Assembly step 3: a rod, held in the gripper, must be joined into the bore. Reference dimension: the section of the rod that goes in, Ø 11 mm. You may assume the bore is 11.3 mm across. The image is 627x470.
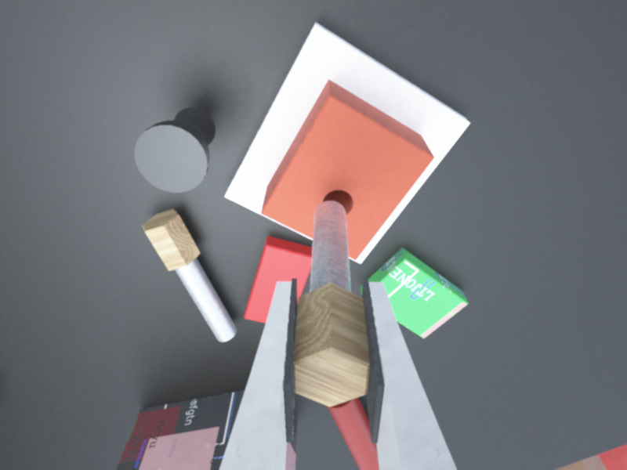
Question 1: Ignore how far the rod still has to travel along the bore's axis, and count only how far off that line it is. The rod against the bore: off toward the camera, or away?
toward the camera
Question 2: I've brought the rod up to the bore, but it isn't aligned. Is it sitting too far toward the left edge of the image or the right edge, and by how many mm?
The left edge, 3.0 mm
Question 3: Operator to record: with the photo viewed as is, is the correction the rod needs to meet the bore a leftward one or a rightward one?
Rightward
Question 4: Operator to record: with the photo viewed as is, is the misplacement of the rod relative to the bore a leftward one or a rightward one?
Leftward
